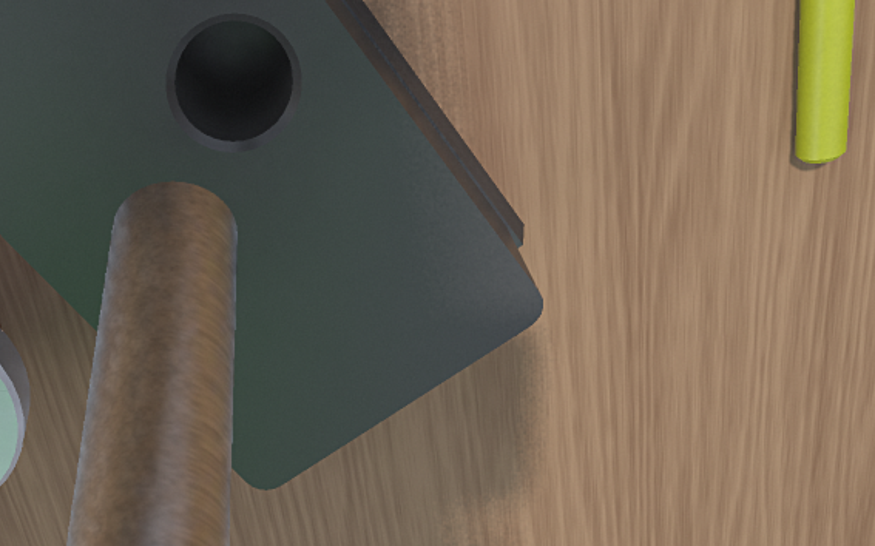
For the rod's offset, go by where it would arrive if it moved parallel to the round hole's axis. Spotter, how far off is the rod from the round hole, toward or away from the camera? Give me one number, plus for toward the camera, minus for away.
-11.4 mm
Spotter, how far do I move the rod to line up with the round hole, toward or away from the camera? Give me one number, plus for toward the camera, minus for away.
+11.4 mm
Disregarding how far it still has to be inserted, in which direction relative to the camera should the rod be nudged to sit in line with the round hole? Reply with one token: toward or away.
toward
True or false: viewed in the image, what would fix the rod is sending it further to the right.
True
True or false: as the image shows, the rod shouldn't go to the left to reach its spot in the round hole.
True
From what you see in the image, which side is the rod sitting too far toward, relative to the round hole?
The left
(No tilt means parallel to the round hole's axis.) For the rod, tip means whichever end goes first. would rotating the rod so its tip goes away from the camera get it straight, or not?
yes
